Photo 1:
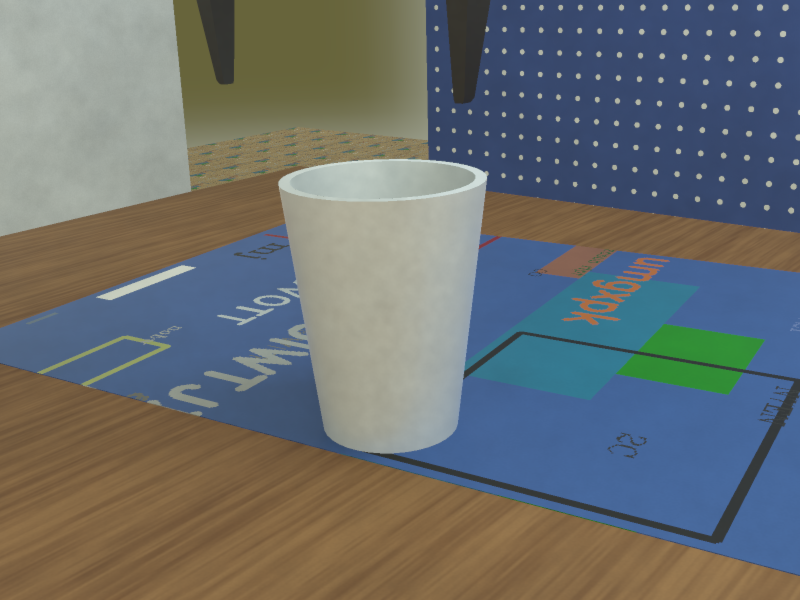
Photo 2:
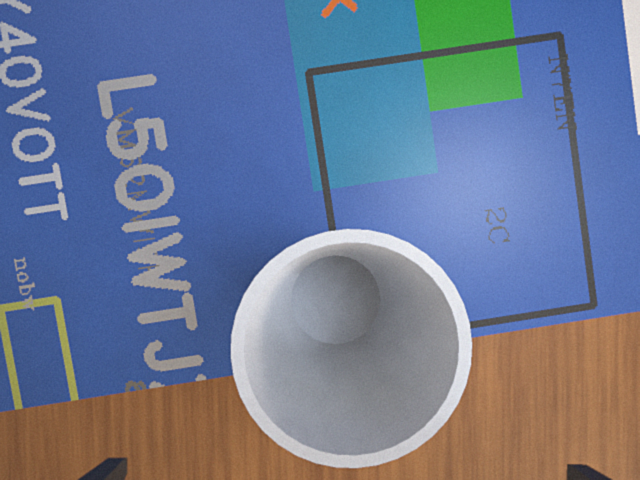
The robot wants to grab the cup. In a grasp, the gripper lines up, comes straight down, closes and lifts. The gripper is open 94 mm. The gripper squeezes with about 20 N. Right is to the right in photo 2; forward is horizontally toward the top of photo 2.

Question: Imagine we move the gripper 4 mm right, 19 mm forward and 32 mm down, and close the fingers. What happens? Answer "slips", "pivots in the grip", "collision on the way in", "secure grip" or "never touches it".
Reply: secure grip
